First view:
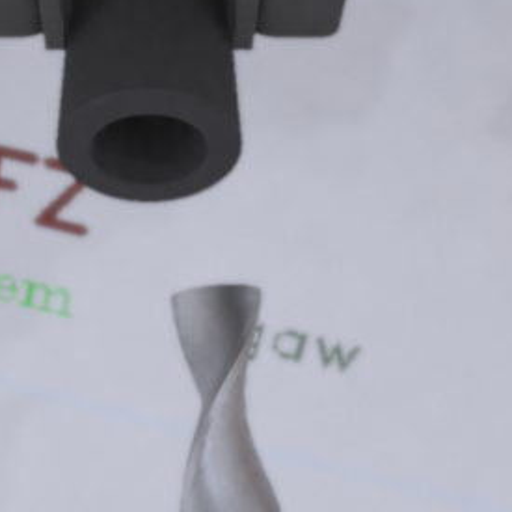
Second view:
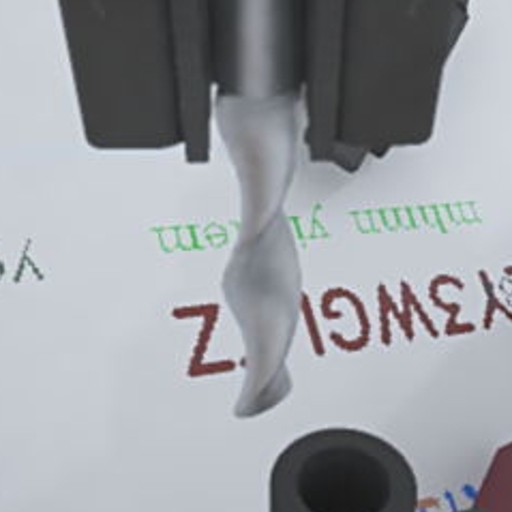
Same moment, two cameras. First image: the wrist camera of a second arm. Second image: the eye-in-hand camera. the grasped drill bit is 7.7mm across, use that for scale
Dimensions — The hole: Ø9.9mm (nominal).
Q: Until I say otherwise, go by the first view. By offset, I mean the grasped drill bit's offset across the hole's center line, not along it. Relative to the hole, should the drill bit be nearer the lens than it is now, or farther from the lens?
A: Nearer

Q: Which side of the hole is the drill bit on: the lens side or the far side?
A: the far side

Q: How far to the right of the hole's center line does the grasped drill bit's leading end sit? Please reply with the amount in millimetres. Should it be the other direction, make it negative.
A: 5.2

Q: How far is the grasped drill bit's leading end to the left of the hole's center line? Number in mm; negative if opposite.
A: -5.2
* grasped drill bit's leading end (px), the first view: [215, 294]
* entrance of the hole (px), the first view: [149, 153]
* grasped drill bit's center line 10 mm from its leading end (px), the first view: [224, 416]
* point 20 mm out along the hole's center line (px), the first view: [149, 388]
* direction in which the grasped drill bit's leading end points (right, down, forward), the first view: [-0.01, -0.74, 0.67]
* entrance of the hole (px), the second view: [343, 482]
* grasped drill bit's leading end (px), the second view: [263, 397]
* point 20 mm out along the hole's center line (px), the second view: [354, 345]
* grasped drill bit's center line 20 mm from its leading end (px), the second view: [261, 246]
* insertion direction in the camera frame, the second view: [-0.01, 0.82, 0.57]
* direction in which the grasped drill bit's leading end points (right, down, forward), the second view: [0.00, 0.82, 0.57]
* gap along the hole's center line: 9.1 mm
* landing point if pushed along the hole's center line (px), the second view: [262, 455]
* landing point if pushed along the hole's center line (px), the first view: [210, 202]
